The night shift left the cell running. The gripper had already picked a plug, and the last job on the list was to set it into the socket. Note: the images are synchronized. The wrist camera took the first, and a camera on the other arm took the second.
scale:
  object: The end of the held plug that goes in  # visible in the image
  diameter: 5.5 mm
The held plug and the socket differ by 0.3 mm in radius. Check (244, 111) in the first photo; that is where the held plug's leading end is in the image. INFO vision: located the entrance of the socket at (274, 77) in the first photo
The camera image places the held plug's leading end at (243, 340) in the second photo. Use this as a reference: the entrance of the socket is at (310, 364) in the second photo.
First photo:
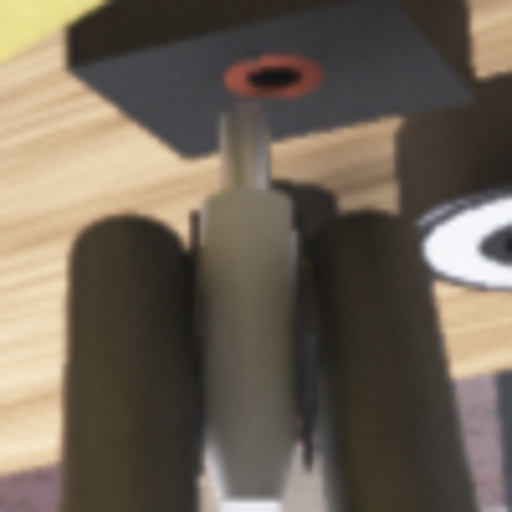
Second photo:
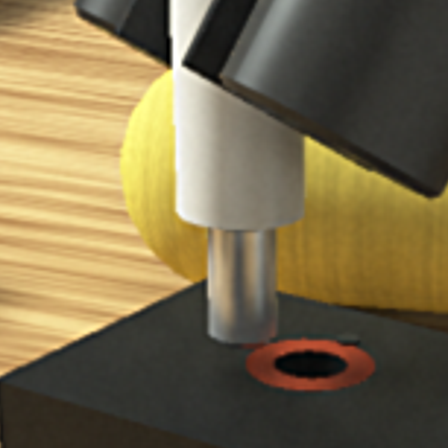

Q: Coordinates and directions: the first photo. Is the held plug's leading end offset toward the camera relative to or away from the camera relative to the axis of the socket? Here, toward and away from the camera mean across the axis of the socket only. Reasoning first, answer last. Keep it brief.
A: The first photo: leading end at (244, 111), socket at (274, 77)
The second photo: leading end at (243, 340), socket at (310, 364)
Let g be the gap along the axis, d the offset away from the first photo's camera, and s the offset to the right in the first photo
s ≈ -3.4 mm
In the first photo it looks 3.5 mm out along the axis: 0.91 g + 0.42 d = 3.5
In the second photo it looks -5.5 mm across the axis (right is positive): -0.82 d + 0.57 s = -5.5
Solving: g = 1.8 mm, d = 4.3 mm
Final answer: Away

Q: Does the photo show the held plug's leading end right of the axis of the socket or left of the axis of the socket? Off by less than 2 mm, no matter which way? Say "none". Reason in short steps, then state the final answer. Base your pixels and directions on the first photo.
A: Leading end at (244, 111), socket at (274, 77)
Gap along the axis ≈ 1.9 mm
Pushed straight in, it lands at (243, 95)
Its miss has a component of 31.1 px left
Scale that way ≈ 9.23 px/mm
Offset = 31.1 / 9.23 = 3.4 mm
Final answer: Left

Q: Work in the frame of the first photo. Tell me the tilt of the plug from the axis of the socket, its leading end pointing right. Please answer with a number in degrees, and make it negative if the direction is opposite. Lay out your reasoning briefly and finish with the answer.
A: Leading end at (244, 111)
30 mm back along its center line: (249, 375)
If it were straight, that would be at (254, 375)
The difference has a component of 5.9 px left
At about 9.64 px/mm, that's 5.9 / 9.64 = 0.6 mm
Its tail end leans asin(0.6 / 30) = 1° that way, so its leading end points right
Final answer: 1
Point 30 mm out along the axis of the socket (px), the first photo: (286, 345)
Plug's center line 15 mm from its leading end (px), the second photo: (241, 161)
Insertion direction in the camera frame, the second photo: [-0.06, 0.89, 0.45]
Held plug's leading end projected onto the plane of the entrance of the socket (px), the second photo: (243, 361)
